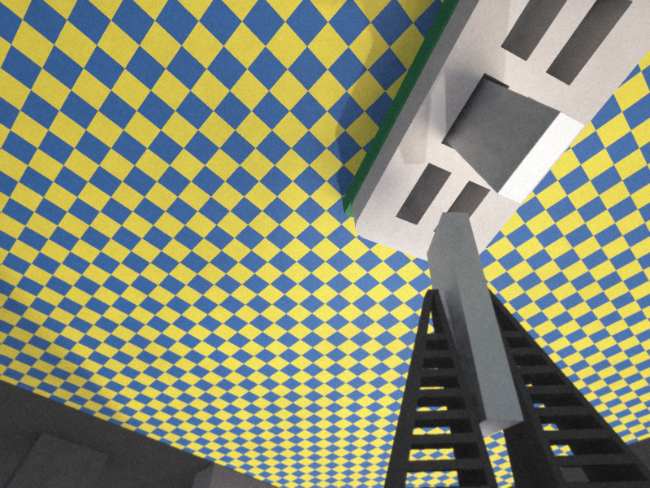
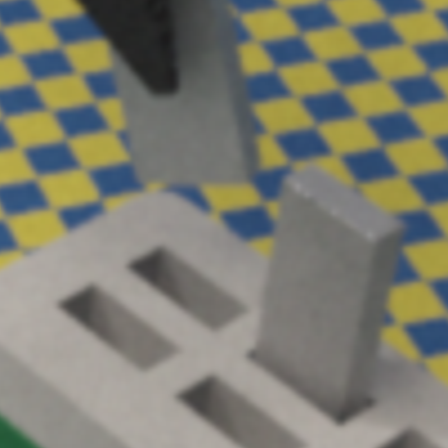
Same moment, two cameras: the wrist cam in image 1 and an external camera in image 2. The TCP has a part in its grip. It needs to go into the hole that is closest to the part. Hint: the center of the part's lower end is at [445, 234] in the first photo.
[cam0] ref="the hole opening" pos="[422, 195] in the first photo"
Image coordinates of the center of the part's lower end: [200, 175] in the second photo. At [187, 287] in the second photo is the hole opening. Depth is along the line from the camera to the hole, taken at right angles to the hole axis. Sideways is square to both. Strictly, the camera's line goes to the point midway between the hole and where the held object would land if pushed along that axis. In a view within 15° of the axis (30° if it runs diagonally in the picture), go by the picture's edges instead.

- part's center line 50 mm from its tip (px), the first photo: [481, 407]
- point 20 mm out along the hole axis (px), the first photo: [437, 222]
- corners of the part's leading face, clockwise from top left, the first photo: [442, 212], [467, 212], [448, 254], [426, 253]
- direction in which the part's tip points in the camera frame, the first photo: [0.04, -0.81, 0.59]
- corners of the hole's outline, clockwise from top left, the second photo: [123, 266], [161, 244], [252, 310], [213, 332]
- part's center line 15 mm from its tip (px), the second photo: [184, 100]
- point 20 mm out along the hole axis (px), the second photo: [198, 204]
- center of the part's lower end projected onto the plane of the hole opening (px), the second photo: [185, 288]
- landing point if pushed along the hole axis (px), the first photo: [423, 196]

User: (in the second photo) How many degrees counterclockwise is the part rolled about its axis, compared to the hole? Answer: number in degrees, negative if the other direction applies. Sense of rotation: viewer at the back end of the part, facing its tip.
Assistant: 24

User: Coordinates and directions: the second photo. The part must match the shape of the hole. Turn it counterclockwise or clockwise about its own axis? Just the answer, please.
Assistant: clockwise

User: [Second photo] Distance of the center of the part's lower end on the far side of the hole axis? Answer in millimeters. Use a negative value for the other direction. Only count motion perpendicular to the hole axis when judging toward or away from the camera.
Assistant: -0.3

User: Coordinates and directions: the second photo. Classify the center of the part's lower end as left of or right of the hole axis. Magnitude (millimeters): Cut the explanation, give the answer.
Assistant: left, 0.4 mm

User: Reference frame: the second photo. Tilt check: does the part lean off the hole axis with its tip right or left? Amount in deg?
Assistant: right, 17°

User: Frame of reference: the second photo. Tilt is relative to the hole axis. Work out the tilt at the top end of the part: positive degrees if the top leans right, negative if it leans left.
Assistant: -17°

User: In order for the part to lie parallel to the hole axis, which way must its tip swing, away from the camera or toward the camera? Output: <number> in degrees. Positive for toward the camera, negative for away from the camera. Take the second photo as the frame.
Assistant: -9

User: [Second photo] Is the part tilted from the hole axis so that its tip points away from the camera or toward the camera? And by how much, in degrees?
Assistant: toward, 9°

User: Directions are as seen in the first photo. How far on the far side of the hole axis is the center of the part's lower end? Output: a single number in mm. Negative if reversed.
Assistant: 0.4

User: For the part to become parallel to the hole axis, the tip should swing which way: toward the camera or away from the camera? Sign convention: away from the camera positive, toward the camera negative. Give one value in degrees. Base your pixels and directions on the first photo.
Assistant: 15
